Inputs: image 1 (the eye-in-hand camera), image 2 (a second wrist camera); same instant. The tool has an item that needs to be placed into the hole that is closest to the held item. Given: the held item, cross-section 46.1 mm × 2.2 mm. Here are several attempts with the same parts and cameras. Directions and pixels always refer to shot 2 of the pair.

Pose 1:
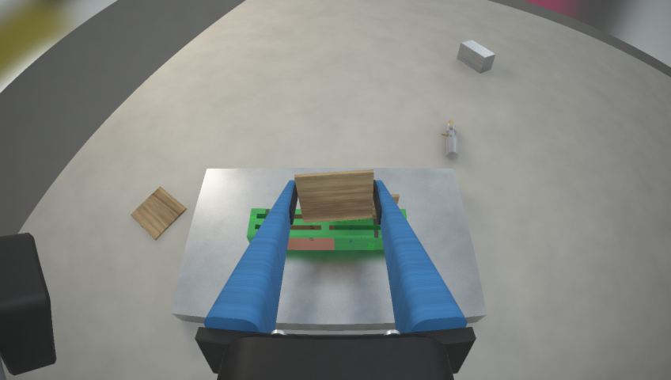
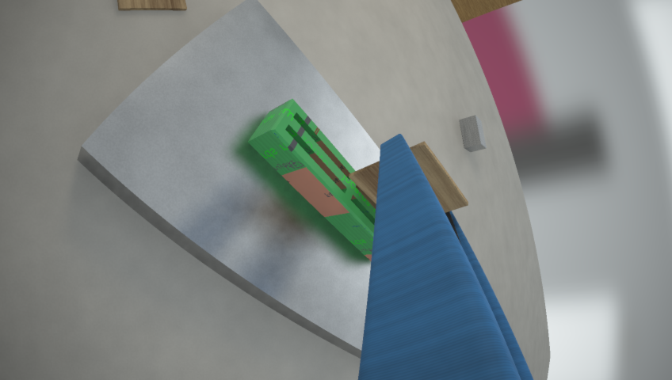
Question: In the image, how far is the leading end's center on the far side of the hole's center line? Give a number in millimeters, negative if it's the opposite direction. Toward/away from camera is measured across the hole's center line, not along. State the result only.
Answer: -14.1
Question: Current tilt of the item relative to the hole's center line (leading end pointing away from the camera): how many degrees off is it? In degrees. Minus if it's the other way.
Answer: -2.2
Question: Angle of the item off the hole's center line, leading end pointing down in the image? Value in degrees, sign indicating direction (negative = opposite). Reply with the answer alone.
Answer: 7.6

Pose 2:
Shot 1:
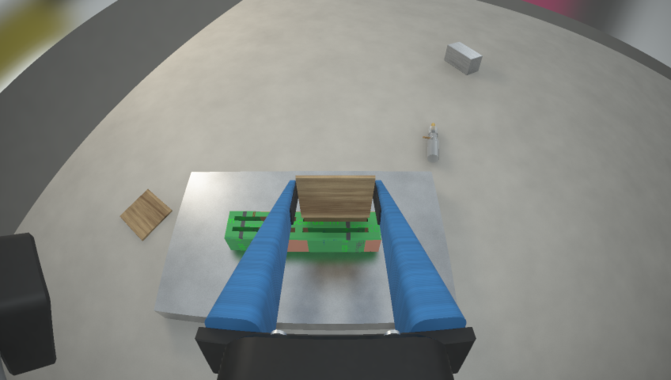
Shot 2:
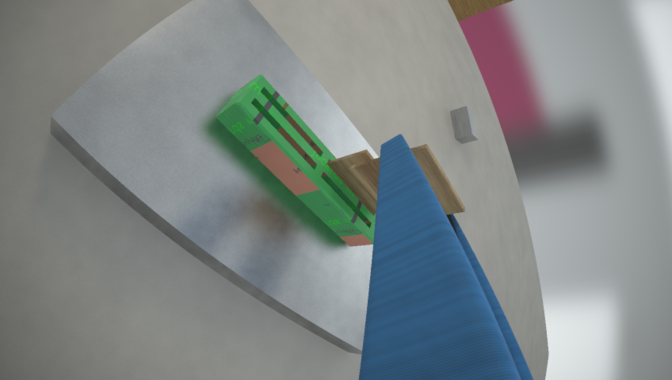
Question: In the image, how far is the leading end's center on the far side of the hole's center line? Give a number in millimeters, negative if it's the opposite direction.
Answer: 0.0
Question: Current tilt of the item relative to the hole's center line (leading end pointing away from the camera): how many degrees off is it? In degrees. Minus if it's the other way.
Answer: 0.0
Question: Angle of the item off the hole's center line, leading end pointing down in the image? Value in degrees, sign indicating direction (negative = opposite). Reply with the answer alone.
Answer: 0.0

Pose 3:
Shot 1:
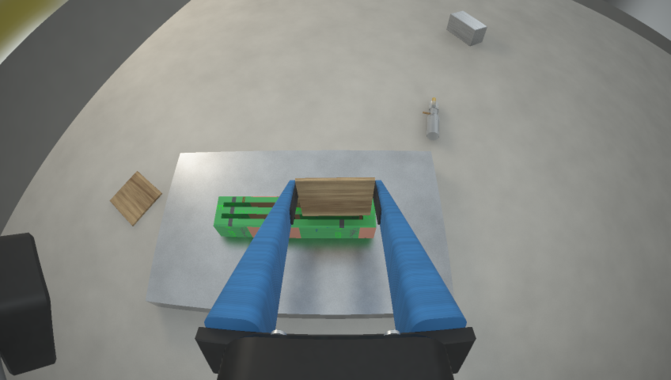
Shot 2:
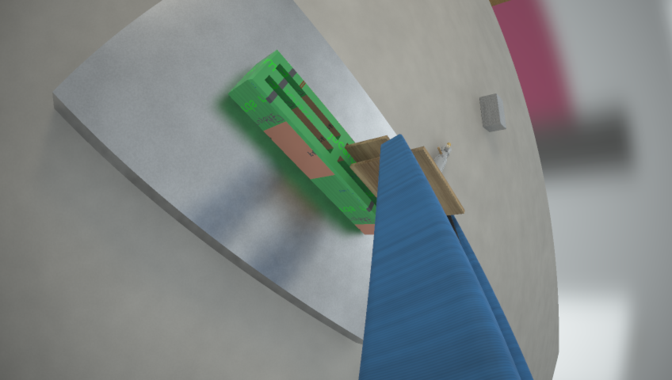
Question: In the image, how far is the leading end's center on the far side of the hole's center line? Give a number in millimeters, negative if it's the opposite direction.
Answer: 4.2
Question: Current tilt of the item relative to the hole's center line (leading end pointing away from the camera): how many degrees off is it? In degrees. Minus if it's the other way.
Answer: -0.5
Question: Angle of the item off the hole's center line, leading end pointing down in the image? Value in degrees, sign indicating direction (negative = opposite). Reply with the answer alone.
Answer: 2.3

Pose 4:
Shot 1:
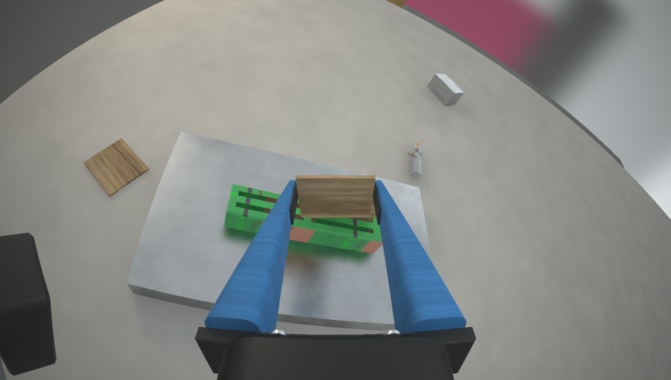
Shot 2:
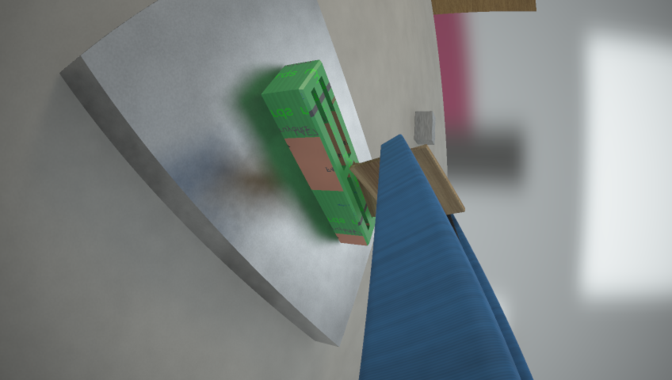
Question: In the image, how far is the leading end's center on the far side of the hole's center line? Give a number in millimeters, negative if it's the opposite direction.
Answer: -9.2
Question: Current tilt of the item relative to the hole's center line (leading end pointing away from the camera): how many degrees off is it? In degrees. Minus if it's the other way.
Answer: 16.2
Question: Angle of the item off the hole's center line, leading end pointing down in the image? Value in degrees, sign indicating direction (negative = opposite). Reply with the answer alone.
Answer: 11.8
